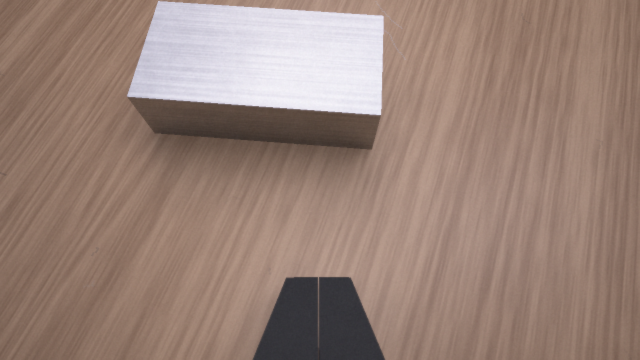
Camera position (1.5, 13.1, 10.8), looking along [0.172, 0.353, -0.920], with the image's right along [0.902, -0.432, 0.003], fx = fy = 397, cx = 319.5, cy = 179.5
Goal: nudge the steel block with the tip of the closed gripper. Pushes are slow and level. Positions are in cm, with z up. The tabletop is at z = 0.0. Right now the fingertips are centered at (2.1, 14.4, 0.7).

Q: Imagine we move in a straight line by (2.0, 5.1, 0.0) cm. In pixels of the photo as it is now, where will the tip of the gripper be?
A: (305, 99)

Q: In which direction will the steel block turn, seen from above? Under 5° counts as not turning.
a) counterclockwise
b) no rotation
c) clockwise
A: a
